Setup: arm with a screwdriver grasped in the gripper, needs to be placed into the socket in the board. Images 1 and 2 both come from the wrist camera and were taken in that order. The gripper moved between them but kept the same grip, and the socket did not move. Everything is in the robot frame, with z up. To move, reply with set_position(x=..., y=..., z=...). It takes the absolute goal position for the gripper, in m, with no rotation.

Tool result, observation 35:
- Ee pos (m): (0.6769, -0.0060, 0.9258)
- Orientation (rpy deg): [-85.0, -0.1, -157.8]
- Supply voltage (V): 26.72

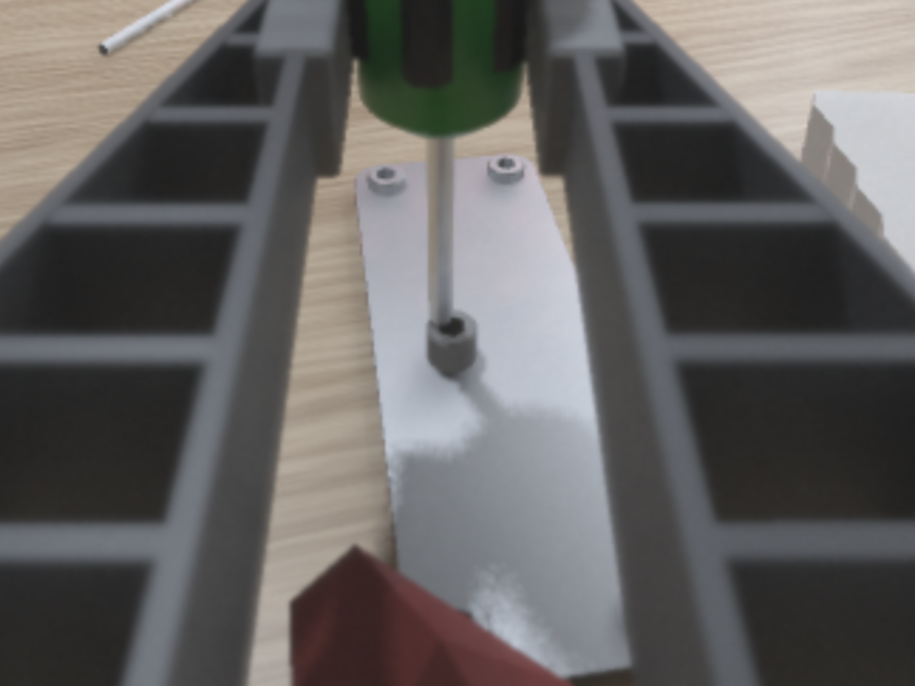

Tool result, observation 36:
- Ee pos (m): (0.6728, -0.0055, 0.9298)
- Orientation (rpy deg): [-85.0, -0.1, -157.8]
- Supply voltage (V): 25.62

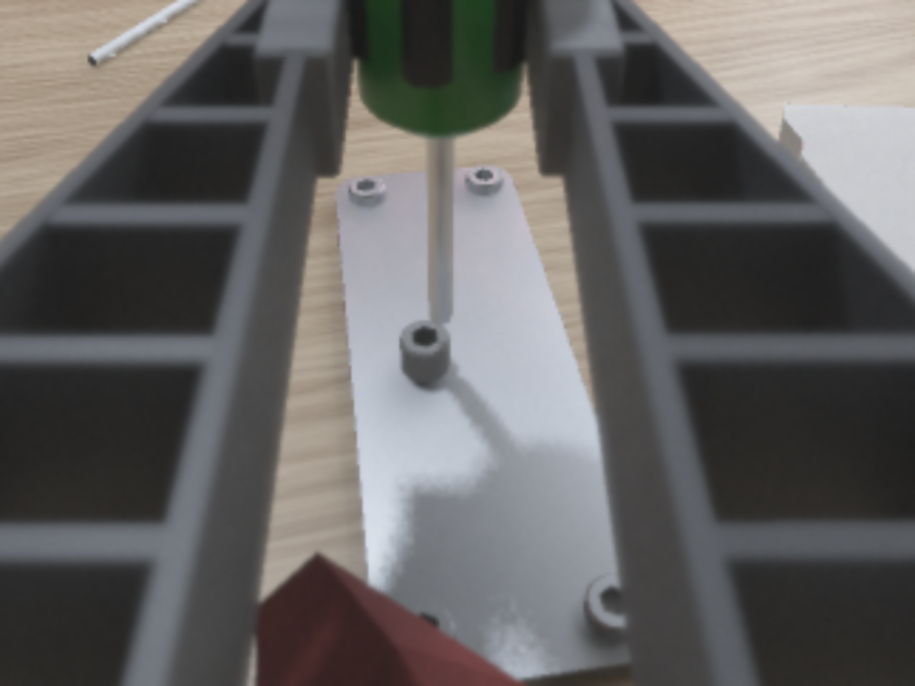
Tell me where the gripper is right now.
(0.6728, -0.0055, 0.9298)
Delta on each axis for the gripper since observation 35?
(-0.0041, 0.0005, 0.0040)
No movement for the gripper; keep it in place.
set_position(x=0.6728, y=-0.0055, z=0.9298)
